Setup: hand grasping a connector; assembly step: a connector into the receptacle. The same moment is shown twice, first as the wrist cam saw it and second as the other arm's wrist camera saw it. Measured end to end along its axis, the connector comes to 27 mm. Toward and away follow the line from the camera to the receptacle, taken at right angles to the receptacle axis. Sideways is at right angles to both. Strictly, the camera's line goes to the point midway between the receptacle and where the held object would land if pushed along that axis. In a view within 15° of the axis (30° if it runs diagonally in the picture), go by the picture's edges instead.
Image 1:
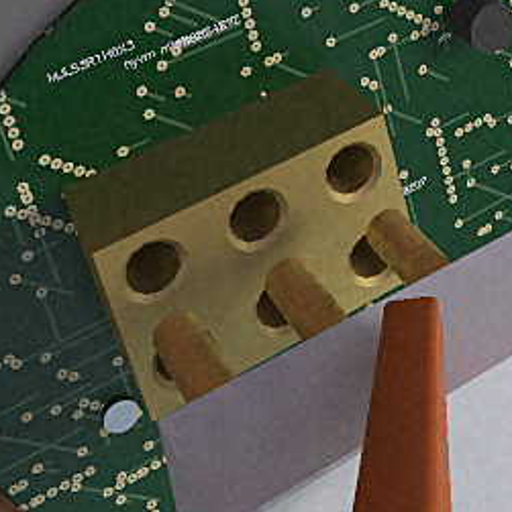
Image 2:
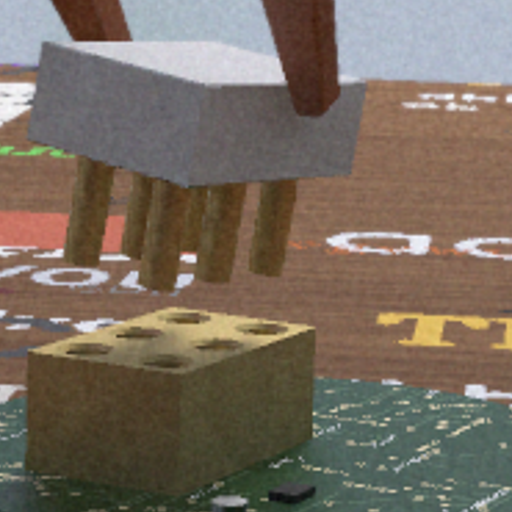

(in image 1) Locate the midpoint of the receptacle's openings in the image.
x=270, y=263
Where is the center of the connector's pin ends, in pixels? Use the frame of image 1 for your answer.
x=291, y=321
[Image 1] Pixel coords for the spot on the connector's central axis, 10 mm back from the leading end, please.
x=338, y=384
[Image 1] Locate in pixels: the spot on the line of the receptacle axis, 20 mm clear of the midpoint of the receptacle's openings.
x=346, y=366
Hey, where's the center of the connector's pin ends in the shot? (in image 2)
x=174, y=267
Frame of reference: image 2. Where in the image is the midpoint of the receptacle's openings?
x=175, y=338
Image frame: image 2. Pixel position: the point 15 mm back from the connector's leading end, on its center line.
x=194, y=154
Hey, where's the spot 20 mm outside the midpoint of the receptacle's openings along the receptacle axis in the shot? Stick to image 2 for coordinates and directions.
x=179, y=186
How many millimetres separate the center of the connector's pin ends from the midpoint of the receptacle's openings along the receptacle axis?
10 mm
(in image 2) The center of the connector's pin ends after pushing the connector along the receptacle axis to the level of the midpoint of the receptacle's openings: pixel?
x=172, y=341
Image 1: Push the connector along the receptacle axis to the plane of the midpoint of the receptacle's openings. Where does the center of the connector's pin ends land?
x=258, y=274
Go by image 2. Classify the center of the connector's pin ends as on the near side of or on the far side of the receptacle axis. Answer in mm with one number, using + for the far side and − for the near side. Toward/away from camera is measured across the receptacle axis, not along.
-2
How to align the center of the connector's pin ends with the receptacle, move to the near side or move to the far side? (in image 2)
far side
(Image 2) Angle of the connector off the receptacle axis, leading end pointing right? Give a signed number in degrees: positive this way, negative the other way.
-8
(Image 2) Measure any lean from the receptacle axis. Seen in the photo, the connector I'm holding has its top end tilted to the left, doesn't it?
No
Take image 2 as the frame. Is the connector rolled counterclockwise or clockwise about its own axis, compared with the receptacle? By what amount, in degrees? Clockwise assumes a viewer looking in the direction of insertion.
5° clockwise
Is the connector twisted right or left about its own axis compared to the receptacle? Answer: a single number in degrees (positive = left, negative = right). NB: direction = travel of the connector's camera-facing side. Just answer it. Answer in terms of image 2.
5
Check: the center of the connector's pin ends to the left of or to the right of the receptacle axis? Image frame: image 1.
left
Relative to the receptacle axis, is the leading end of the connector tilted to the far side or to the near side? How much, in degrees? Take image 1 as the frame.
8° to the near side
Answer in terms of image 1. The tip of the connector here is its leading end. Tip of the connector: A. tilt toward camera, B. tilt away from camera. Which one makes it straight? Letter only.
B
